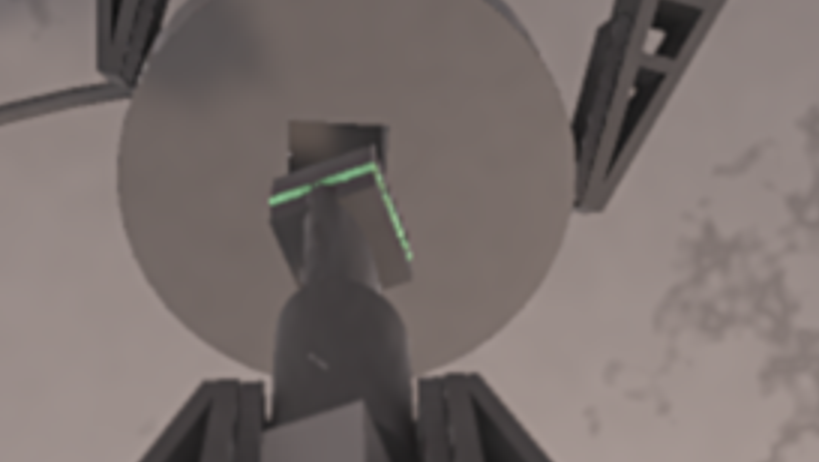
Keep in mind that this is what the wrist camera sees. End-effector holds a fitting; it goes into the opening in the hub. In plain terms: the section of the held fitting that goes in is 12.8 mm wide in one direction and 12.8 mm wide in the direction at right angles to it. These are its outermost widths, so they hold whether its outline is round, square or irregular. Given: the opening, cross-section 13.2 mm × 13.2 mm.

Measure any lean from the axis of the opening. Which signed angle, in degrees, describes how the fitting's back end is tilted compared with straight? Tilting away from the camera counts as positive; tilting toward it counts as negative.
+3°
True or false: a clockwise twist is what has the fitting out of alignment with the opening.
False
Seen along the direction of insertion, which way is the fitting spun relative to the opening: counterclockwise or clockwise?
It's spun counterclockwise.
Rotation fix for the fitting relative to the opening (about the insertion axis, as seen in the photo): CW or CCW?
CW
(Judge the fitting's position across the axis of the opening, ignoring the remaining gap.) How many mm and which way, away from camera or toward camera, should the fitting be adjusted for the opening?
3.2 mm away from the camera.
